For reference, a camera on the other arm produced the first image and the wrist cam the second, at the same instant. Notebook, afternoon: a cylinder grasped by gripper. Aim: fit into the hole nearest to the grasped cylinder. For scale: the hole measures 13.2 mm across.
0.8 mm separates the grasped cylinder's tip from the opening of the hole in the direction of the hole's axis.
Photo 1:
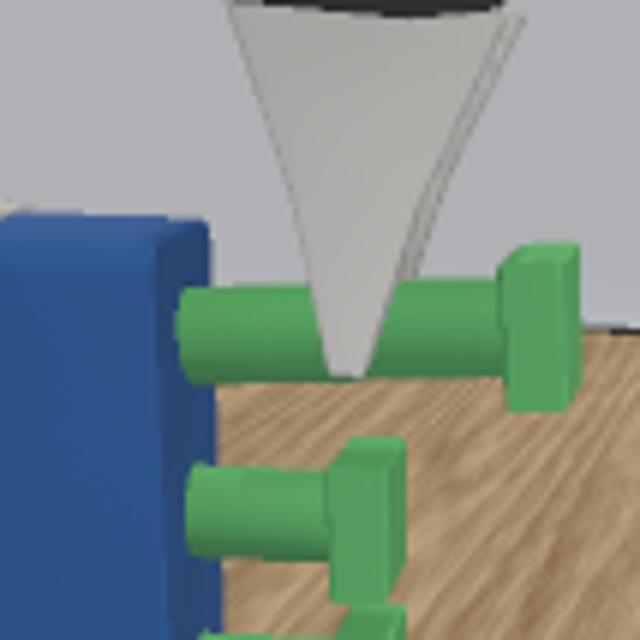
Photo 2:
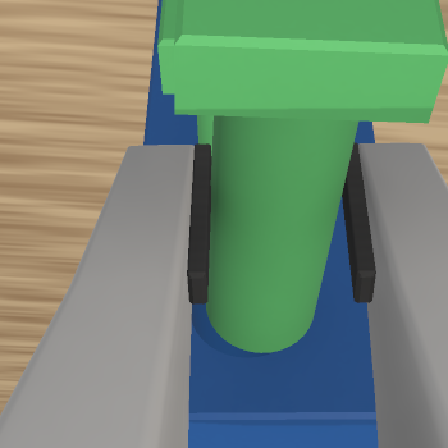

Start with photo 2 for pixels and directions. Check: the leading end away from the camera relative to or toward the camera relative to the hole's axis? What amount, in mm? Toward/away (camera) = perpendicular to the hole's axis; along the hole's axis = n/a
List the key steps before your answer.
Photo 2: leading end at (260, 302), hole at (247, 307)
Photo 1: leading end at (193, 336), hole at (190, 333)
Let g be the gap along the axis, d the offset away from photo 2's camera, and s the offset to the right in photo 2
s ≈ 1.5 mm
In photo 2 it looks 0.5 mm out along the axis: 0.56 g + 0.83 d - 0.01 s = 0.5
In photo 1 it looks 0.4 mm out along the axis: 0.97 g + 0.04 d - 0.24 s = 0.4
Solving: g = 0.8 mm, d = 0.1 mm
Answer: Away, 0.1 mm
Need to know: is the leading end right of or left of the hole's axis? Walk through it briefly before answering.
Leading end at (260, 302), hole at (247, 307)
Gap along the axis ≈ 0.8 mm
Pushed straight in, it lands at (260, 306)
Its miss has a component of 13.1 px right
Scale that way ≈ 8.71 px/mm
Offset = 13.1 / 8.71 = 1.5 mm
Answer: Right
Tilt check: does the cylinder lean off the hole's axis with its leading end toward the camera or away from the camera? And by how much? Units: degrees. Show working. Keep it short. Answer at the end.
If it were straight, the cylinder would be seen about 34° from end-on
It's seen about 30° from end-on
Its tail end leans 34 - 30 = 4° toward the camera, so its leading end points away from the camera
Answer: Away, 4 deg
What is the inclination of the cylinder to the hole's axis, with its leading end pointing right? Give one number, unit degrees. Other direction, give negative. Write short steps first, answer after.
Leading end at (260, 302)
30 mm back along its center line: (283, 133)
If it were straight, that would be at (261, 114)
The difference has a component of 21.5 px right
At about 11.16 px/mm, that's 21.5 / 11.16 = 1.9 mm
Its tail end leans asin(1.9 / 30) = 4° that way, so its leading end points left
Answer: -4
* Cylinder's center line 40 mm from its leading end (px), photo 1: (496, 327)
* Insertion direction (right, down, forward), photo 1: [-1.00, -0.05, 0.06]
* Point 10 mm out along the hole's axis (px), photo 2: (246, 254)
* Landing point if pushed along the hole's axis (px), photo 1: (187, 336)
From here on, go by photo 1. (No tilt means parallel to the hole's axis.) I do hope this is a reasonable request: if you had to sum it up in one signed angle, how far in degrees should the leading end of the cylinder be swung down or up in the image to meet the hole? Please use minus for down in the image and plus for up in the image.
+4°
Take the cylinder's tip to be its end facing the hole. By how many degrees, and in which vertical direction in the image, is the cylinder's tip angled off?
4° down
